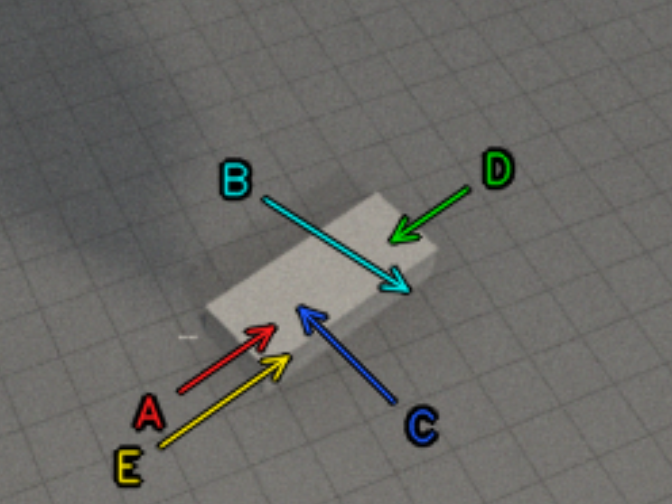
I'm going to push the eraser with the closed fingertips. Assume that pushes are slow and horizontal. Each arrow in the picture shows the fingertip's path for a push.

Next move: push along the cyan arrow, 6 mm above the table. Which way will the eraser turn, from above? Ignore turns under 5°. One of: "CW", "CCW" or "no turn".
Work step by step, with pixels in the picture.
The push goes from (265, 199) to (406, 289).
In the picture, it goes mostly right.
The center of mass is at (321, 290).
The push's line passes above the center of mass.
Pushing right, above the center of mass, turns it clockwise.
Answer: CW
